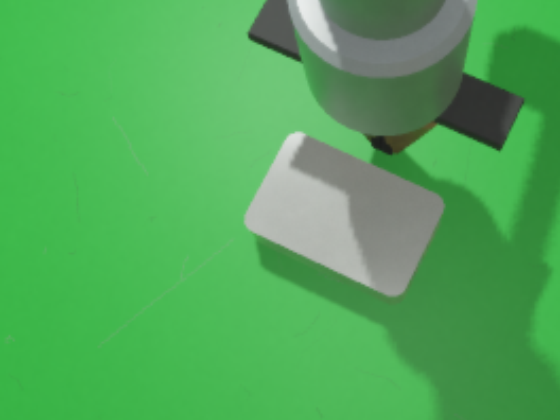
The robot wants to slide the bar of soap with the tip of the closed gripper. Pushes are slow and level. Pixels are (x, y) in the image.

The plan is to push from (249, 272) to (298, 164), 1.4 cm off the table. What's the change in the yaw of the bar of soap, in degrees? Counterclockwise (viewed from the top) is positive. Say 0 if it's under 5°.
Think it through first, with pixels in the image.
In the image, it goes mostly up.
The center of mass is at (345, 219).
The push's line passes left of the center of mass.
Pushing up, left of the center of mass, turns it clockwise.
Answer: -44
